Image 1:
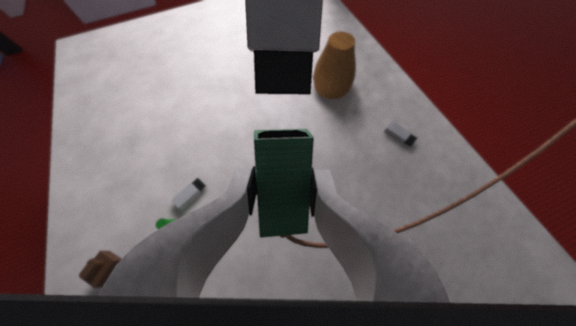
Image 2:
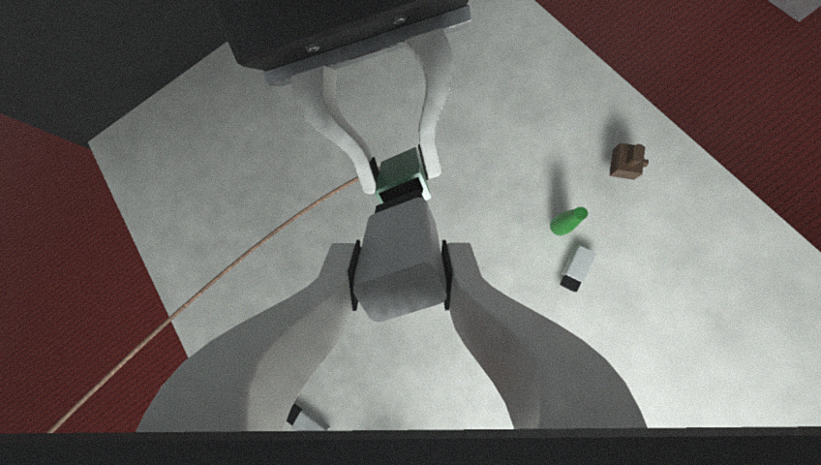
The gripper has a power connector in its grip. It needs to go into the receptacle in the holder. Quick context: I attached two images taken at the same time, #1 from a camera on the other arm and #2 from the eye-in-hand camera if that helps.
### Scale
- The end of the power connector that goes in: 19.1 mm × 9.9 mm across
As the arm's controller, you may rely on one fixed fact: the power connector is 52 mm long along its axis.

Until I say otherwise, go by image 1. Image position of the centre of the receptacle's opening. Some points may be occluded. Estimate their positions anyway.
x=282, y=133
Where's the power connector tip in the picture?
x=282, y=92
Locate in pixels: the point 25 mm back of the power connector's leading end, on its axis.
x=283, y=9
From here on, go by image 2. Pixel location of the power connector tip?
x=402, y=207
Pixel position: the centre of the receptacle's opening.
x=402, y=194
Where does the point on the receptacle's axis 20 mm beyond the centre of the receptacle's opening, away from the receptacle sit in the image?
x=402, y=214
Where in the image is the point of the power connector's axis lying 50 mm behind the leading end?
x=400, y=287
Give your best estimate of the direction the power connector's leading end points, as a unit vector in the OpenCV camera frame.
[-0.01, -0.50, 0.87]
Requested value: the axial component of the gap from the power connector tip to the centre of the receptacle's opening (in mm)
15.5 mm
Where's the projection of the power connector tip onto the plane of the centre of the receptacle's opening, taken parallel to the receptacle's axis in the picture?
x=402, y=193
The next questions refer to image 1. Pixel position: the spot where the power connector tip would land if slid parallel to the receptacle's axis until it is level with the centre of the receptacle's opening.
x=282, y=134
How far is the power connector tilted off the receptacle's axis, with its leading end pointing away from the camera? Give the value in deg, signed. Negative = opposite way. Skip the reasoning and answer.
0
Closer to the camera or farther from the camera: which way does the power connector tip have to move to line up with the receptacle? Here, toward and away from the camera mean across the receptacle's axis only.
Farther
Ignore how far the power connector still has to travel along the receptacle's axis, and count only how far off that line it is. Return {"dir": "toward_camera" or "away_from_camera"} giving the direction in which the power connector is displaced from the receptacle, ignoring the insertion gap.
{"dir": "toward_camera"}
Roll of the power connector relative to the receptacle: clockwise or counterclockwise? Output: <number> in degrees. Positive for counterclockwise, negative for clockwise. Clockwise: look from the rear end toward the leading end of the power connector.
-1
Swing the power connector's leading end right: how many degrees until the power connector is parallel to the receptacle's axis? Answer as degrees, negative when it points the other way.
1
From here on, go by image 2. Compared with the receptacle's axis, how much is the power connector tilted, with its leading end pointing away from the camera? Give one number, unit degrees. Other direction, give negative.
0
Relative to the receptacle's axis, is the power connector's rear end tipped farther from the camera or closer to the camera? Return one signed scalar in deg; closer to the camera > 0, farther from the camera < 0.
0
